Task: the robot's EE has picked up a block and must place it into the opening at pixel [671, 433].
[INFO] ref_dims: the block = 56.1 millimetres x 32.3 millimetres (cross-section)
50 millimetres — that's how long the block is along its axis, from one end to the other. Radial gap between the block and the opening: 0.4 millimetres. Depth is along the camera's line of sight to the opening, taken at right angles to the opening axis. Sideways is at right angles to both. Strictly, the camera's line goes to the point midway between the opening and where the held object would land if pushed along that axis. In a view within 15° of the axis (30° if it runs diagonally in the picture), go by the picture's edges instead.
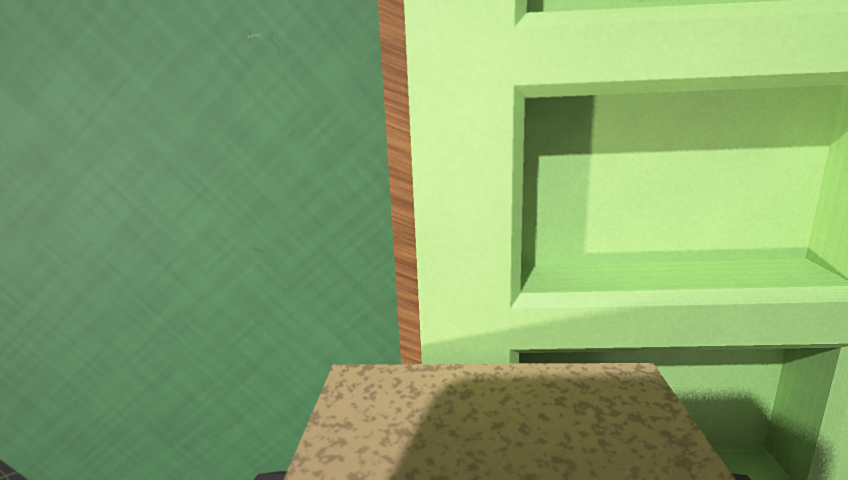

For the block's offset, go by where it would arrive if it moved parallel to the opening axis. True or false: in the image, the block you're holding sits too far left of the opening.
True
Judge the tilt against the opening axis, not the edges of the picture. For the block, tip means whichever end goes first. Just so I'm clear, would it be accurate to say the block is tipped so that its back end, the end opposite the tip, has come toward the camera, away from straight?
Yes
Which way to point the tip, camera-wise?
Toward the camera.
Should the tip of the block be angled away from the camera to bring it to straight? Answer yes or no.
no
